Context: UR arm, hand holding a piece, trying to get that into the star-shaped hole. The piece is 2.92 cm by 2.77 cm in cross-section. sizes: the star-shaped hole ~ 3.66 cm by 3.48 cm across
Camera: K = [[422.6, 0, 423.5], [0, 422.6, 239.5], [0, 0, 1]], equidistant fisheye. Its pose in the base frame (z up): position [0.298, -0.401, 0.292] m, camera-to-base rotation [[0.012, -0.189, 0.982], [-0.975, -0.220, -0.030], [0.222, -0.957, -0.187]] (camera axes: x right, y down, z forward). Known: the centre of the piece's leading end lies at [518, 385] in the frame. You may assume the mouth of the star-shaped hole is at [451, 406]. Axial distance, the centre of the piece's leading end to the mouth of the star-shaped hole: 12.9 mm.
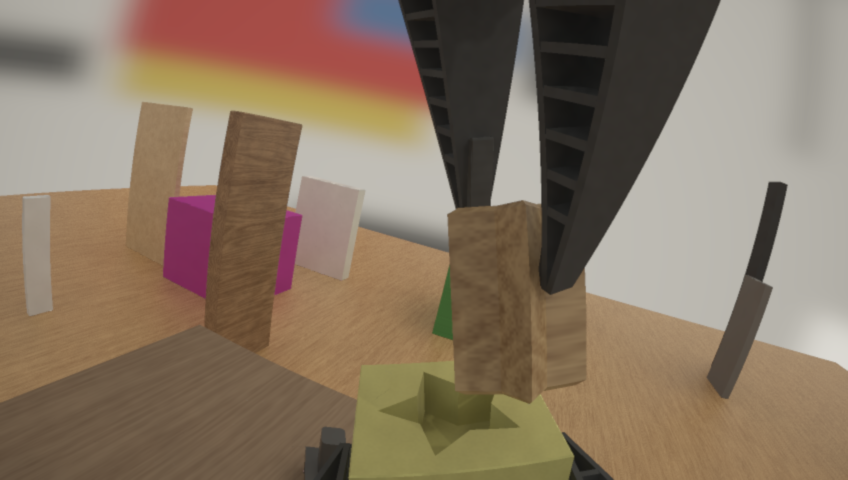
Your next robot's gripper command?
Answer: Tilt the piece's back end 4 degrees right and 17 degrees toward the camera, pivoting on its leading end. Roll it 12 degrees clockwise, as seen from its back end. Shift the piece 16.0 mm left and 8.0 mm away from the camera. Then slide it straight in.
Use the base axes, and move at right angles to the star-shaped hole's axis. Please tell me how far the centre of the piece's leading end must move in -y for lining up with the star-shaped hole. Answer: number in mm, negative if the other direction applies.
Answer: -14.5
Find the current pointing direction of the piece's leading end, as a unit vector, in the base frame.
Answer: [-0.23, -0.26, -0.94]
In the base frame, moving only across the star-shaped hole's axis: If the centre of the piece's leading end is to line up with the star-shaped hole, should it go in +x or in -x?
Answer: +x
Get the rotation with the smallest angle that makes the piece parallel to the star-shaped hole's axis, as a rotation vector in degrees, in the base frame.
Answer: [2, -16, 4]
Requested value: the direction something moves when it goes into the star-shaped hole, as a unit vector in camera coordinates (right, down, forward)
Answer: [0.02, 0.97, 0.25]
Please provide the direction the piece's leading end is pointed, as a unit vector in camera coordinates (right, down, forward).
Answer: [0.05, 1.00, -0.05]
